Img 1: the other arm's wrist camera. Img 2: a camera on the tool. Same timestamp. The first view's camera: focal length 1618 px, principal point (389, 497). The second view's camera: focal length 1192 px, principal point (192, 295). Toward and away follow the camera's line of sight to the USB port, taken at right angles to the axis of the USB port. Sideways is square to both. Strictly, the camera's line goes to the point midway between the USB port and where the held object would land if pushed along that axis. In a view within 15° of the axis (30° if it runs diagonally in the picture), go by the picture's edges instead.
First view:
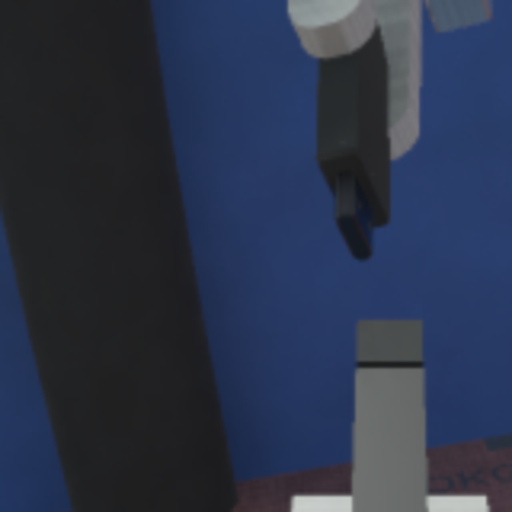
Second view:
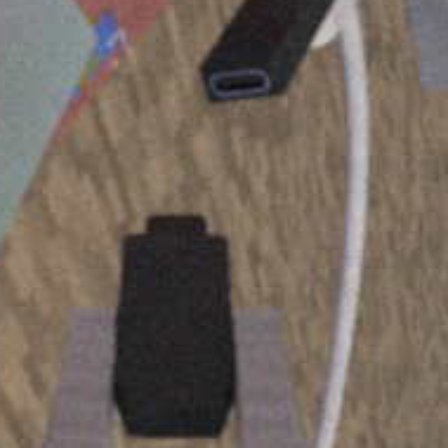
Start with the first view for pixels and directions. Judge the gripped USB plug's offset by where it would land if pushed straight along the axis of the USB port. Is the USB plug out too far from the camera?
Yes

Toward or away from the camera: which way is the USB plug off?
Away from the camera

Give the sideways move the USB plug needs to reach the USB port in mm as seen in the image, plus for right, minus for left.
+4 mm

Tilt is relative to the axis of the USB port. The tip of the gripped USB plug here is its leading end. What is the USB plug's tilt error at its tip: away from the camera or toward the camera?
The tip is off by 20.2° away from the camera.

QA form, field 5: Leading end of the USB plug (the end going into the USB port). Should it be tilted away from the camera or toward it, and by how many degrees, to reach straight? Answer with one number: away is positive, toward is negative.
-20.2°

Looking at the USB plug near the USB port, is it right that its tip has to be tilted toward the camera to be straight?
Yes
